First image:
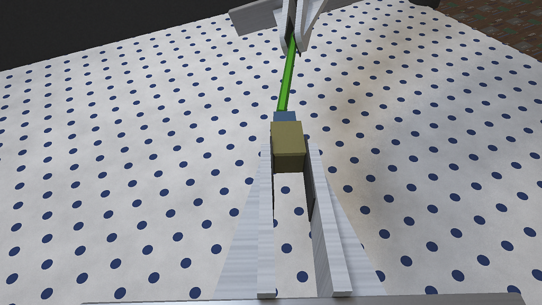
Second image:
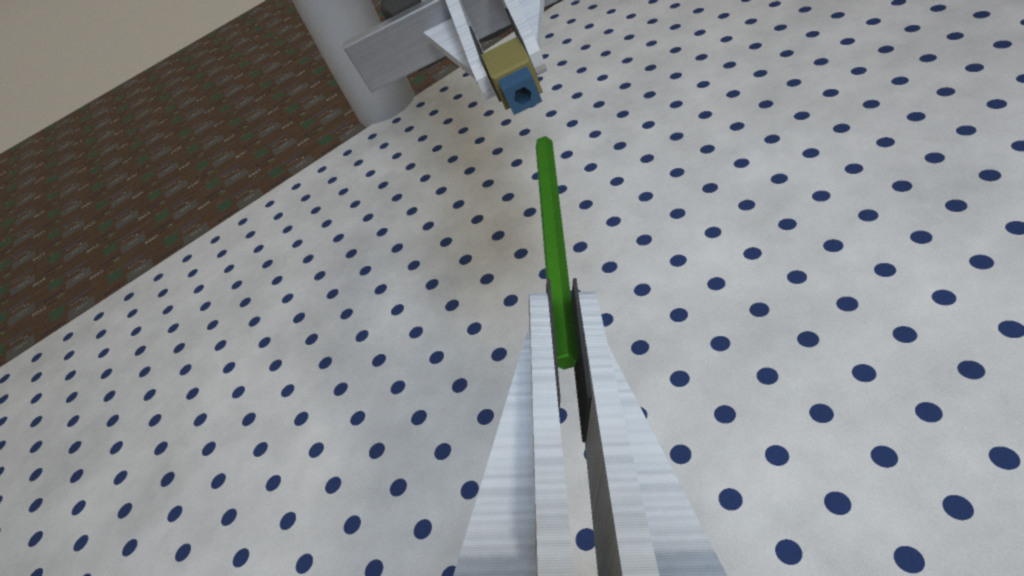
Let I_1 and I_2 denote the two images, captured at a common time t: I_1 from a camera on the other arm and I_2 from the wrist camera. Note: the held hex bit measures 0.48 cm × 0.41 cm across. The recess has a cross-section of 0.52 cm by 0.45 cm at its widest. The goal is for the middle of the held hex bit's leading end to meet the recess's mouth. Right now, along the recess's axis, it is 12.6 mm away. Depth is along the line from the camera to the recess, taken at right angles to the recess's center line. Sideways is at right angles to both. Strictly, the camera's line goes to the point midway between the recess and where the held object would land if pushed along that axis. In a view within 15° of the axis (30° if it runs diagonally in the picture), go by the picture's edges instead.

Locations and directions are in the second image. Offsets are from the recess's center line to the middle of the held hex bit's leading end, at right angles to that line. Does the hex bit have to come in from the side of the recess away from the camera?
Yes
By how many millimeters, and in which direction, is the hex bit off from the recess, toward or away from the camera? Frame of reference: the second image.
8.2 mm away from the camera
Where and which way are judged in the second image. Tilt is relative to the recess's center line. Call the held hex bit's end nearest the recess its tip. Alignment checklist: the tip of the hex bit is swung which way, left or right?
right
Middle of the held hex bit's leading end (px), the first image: [280, 113]
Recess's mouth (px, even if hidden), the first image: [283, 118]
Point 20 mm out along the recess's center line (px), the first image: [280, 88]
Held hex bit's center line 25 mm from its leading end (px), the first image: [286, 80]
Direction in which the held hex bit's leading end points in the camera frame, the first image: [-0.14, 0.74, -0.66]
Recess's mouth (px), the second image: [522, 96]
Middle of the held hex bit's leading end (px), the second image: [543, 143]
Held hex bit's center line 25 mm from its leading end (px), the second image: [549, 202]
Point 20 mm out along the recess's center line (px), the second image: [539, 131]
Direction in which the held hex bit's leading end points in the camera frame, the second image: [-0.02, -0.72, 0.69]
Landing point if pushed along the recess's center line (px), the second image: [533, 121]
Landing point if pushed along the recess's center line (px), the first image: [283, 132]
